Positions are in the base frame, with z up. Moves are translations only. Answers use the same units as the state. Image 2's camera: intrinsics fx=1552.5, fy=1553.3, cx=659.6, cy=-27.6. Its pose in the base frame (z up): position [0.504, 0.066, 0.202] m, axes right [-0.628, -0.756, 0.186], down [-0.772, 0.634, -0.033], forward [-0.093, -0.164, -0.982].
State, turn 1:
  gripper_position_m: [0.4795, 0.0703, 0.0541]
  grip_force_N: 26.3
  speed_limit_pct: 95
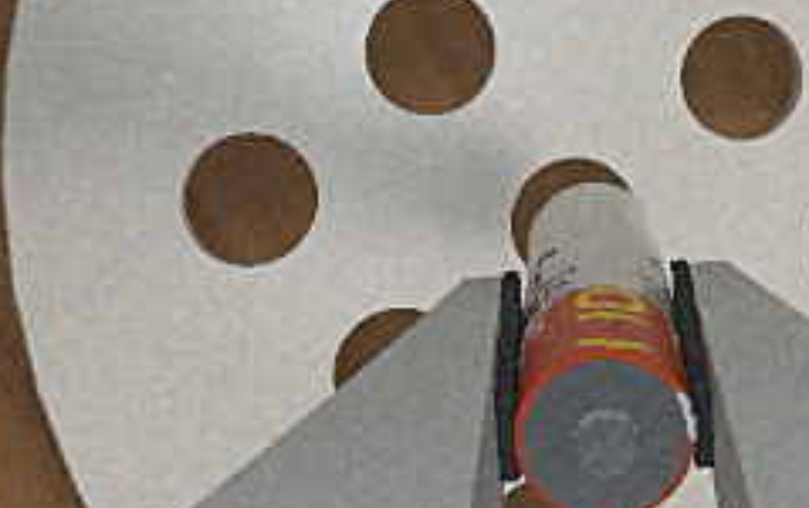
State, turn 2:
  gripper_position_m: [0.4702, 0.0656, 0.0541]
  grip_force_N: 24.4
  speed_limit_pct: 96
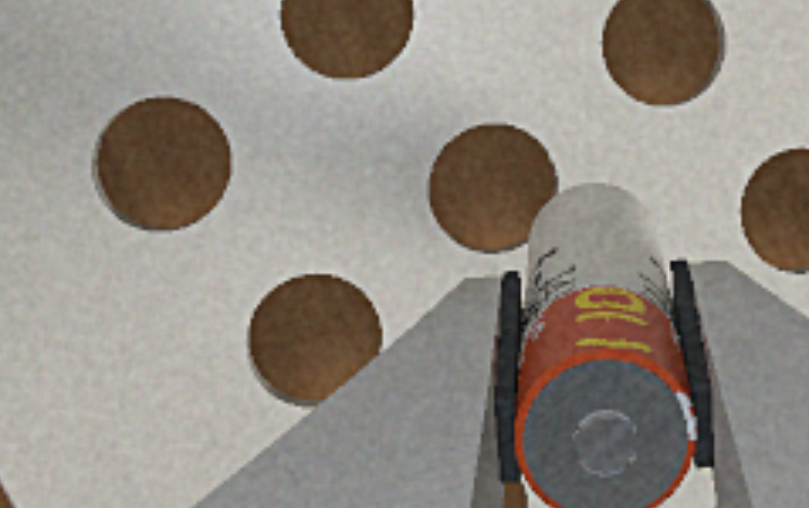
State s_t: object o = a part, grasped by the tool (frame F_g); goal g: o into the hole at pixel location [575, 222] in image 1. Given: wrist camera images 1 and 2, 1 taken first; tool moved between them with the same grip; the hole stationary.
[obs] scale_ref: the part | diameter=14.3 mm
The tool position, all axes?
[0.4702, 0.0656, 0.0541]
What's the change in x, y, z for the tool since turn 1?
[-0.0093, -0.0047, 0.0000]
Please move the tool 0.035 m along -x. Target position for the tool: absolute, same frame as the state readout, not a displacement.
[0.4352, 0.0656, 0.0541]
